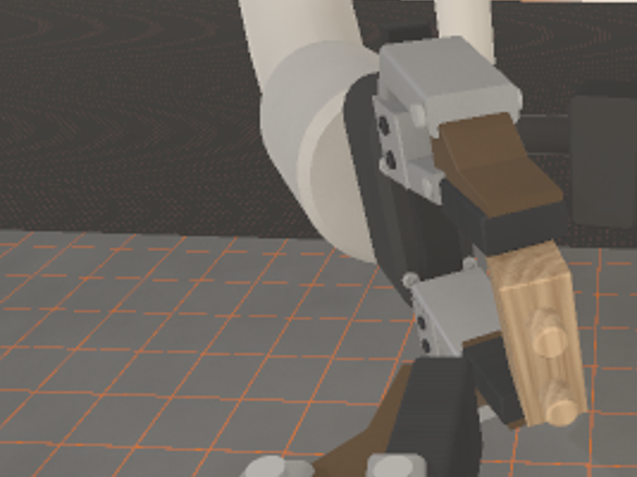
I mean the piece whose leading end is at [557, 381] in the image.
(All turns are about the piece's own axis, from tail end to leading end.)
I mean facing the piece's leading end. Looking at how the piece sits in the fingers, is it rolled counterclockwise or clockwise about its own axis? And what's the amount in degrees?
counterclockwise, 6 degrees

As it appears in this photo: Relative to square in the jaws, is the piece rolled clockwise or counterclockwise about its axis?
counterclockwise
